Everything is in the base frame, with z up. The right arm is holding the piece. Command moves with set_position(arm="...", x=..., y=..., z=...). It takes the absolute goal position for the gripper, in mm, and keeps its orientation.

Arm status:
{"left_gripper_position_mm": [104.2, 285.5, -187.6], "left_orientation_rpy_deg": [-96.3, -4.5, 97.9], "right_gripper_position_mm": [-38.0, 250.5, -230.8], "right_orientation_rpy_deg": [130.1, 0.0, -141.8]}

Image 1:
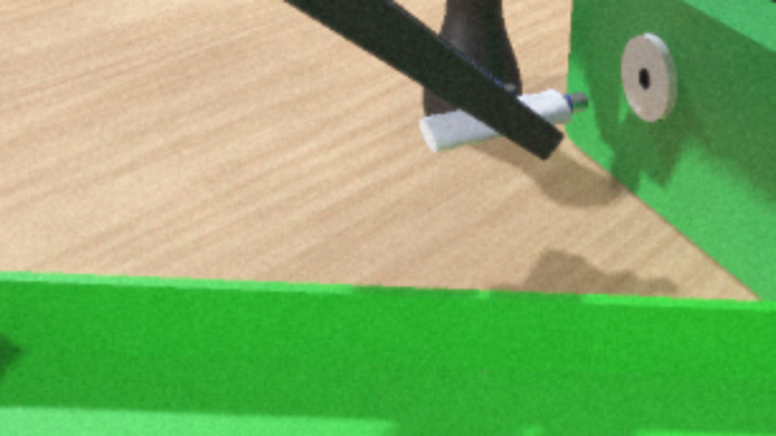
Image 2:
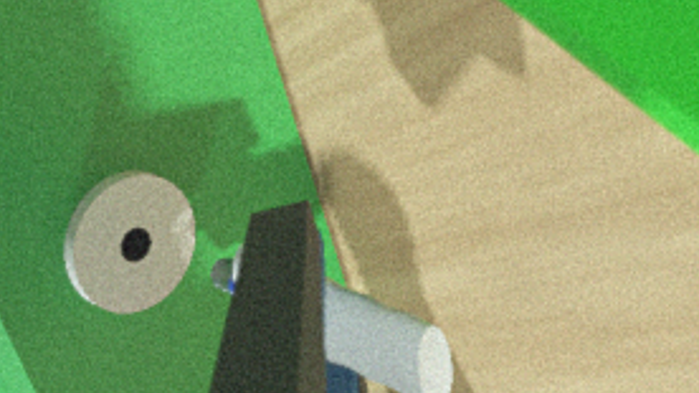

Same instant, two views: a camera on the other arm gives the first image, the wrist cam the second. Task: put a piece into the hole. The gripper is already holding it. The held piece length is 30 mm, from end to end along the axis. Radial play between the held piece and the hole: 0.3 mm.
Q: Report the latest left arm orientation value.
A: [-96.3, -4.5, 97.9]
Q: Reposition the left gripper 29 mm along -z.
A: set_position(arm="left", x=104.2, y=285.5, z=-216.6)
